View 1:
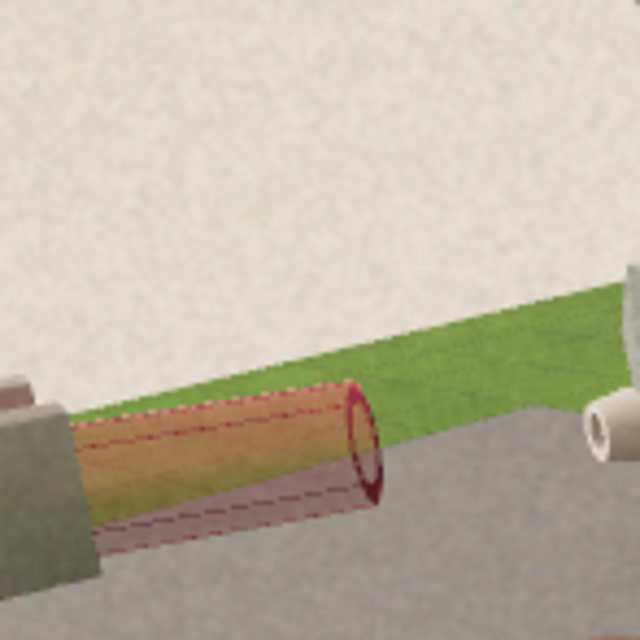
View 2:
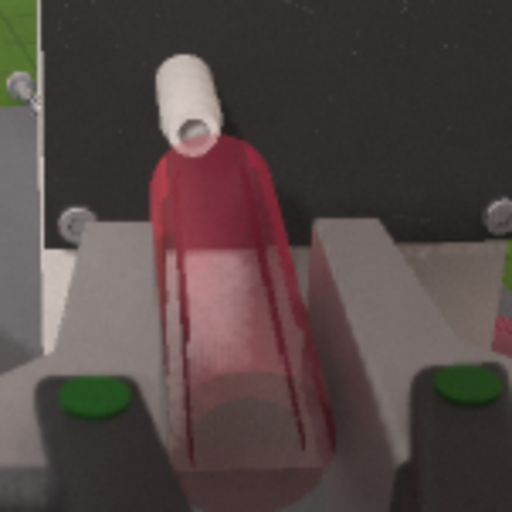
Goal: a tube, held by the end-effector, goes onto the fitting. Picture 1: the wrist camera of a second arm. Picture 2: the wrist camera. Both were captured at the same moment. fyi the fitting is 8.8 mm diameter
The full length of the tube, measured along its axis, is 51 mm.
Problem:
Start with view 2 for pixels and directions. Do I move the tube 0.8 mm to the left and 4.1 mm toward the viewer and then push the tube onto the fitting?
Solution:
No. That move goes the wrong way. Tilt the tube's rear end 2° away from the viewer, pivoting on its leading end. Move the tube 0.8 mm to the left and 4.1 mm away from the viewer. Then guide it straight on.
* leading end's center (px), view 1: (364, 444)
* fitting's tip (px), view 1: (596, 432)
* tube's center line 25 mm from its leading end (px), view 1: (138, 482)
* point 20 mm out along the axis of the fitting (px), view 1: (434, 466)
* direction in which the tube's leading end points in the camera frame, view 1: [0.90, -0.21, 0.38]
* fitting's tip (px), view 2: (193, 133)
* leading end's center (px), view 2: (211, 190)
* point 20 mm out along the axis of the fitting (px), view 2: (205, 195)
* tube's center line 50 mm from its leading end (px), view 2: (245, 437)
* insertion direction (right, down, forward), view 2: [0.00, -0.27, 0.96]
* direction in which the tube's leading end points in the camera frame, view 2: [0.03, -0.24, 0.97]
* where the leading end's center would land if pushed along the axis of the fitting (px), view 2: (194, 105)
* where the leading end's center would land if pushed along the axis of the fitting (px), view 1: (591, 397)
